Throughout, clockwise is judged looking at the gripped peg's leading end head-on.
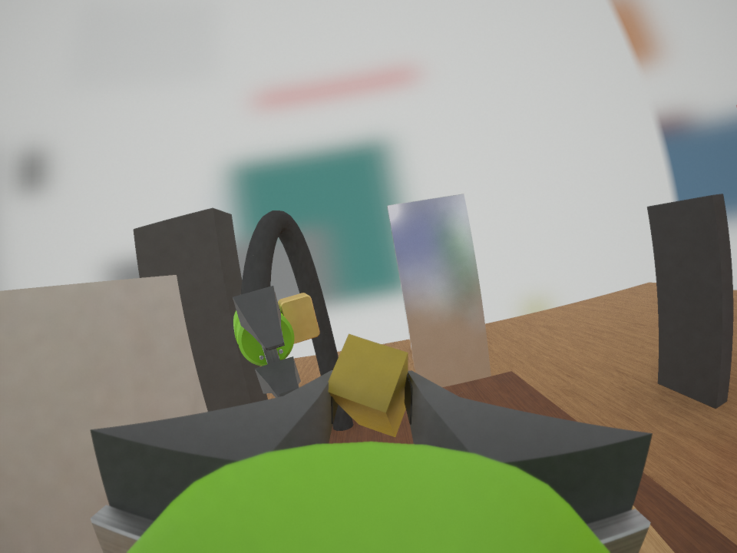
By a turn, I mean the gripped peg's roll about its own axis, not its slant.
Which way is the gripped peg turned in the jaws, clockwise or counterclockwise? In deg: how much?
Counterclockwise, 20°
